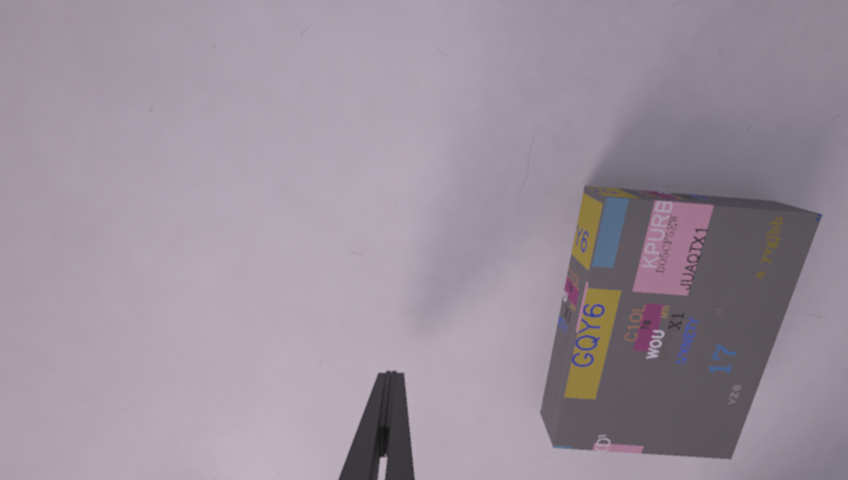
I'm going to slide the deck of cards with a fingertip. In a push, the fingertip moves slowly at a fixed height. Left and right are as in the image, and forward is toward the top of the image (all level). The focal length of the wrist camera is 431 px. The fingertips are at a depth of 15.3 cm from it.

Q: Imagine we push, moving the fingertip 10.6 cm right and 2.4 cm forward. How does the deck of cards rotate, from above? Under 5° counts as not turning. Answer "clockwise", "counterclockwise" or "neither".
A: neither
